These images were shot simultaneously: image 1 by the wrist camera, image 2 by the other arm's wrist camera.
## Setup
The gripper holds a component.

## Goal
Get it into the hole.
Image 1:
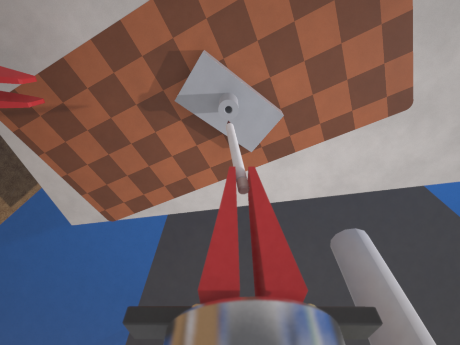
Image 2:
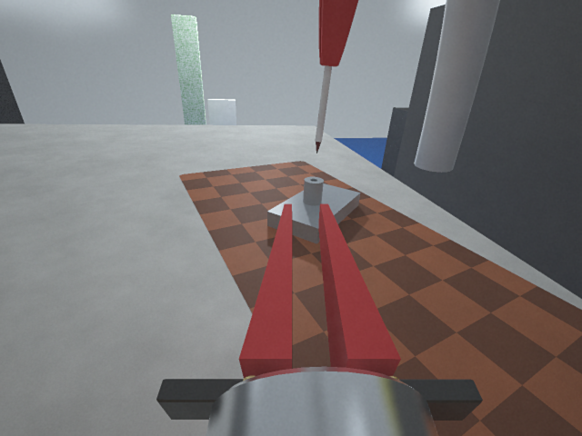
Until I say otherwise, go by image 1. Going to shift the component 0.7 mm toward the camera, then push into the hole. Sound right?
No. Swing the component's back end 6 degrees left and 4 degrees toward the camera, pivoting on its leading end. Then make that move, and slide it straight in.
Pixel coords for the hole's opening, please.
(228, 109)
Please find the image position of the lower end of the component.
(228, 120)
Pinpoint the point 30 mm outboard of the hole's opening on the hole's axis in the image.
(228, 120)
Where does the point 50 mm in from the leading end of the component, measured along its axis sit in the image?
(234, 147)
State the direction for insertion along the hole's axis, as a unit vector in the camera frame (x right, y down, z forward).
[0.00, -0.57, 0.82]
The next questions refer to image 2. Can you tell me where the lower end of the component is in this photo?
(316, 153)
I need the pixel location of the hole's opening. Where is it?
(314, 180)
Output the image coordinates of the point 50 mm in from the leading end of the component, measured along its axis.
(323, 104)
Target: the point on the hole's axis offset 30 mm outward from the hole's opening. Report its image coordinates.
(316, 153)
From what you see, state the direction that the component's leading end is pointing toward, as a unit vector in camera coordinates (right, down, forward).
[-0.10, 0.93, 0.36]
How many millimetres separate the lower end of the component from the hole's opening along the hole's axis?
30.1 mm
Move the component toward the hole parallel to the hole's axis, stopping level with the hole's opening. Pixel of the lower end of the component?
(314, 179)
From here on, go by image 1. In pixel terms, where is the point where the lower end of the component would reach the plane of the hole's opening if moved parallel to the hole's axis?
(228, 110)
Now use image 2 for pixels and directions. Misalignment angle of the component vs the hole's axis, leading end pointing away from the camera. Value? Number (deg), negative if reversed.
-7
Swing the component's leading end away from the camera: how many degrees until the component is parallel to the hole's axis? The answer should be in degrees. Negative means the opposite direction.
7
